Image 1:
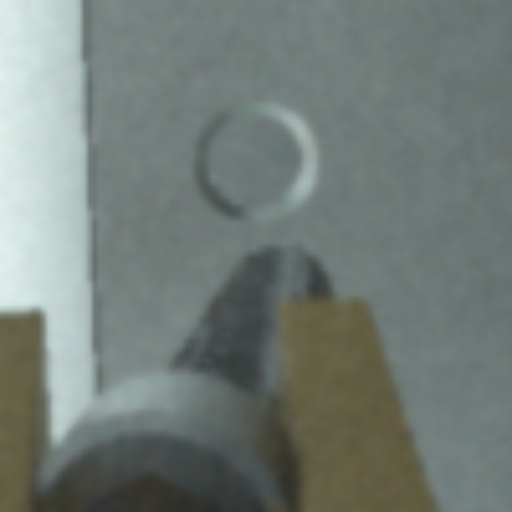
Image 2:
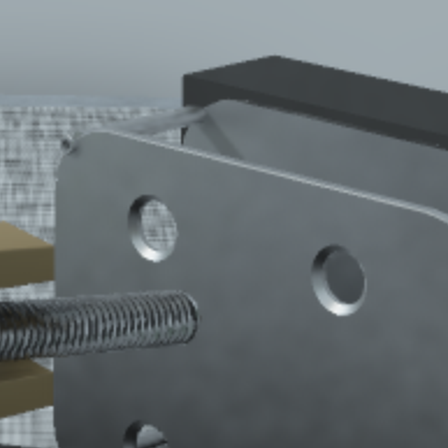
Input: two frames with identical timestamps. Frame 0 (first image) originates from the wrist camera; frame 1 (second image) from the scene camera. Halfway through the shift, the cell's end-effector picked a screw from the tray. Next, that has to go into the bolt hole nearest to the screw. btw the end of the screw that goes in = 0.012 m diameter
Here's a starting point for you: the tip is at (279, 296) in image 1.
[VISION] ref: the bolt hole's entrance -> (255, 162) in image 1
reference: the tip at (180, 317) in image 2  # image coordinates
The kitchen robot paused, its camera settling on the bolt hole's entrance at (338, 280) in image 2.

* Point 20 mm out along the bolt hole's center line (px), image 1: (265, 193)
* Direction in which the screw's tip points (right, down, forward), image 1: [0.20, -0.02, 0.98]
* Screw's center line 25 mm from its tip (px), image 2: (102, 323)
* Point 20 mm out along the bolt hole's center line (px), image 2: (280, 298)
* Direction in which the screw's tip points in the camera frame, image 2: [0.61, -0.08, 0.79]
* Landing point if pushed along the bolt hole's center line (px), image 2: (318, 273)
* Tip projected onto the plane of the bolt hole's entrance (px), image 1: (256, 207)
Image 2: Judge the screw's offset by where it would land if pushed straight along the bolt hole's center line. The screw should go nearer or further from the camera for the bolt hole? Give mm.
Nearer, 5 mm.
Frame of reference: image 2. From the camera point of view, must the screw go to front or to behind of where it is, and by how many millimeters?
To front, 5 mm
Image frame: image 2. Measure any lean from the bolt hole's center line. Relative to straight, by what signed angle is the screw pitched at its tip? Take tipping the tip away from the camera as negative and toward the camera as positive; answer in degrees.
-6°
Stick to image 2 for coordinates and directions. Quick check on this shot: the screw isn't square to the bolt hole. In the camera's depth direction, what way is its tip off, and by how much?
Away from the camera, 6°
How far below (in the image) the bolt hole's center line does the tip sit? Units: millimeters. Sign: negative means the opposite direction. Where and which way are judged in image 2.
-3
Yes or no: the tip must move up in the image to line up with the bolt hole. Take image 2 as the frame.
No
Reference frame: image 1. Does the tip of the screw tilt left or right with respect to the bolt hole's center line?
Right
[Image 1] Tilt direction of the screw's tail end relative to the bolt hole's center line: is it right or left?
Left
